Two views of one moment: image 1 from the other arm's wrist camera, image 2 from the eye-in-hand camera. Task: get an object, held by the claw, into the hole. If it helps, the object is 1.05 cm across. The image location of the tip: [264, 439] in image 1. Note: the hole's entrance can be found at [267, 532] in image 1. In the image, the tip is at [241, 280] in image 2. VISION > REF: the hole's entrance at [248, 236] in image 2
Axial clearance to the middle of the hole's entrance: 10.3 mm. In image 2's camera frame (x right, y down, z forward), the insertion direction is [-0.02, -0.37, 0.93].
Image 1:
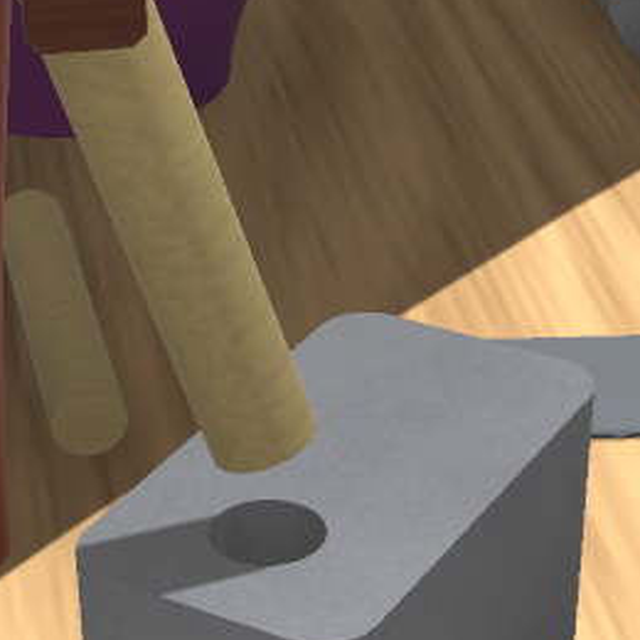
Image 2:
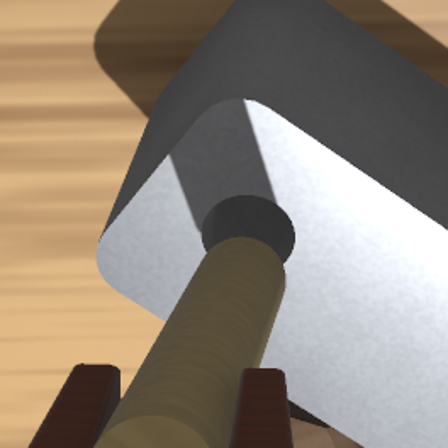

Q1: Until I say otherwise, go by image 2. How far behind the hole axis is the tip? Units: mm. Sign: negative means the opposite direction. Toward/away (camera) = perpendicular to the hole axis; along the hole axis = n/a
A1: -0.2

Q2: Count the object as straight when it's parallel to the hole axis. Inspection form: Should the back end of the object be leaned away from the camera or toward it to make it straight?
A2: The back end should be leaned 17.7° away from the camera.

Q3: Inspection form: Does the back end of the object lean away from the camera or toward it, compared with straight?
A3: The back end leans 17.7° toward the camera.
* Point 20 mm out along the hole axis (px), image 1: [264, 353]
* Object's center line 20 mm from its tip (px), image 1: [193, 264]
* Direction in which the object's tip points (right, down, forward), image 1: [0.35, 0.74, 0.57]
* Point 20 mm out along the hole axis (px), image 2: [226, 327]
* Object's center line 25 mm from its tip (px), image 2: [213, 342]
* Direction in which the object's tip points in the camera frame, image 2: [-0.05, -0.07, 1.00]
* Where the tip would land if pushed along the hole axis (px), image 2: [252, 235]
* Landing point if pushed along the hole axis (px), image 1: [266, 529]

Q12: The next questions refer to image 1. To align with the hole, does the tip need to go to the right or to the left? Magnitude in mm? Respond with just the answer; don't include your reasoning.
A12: 0.1 mm right

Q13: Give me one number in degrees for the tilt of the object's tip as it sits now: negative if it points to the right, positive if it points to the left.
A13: -17.9°
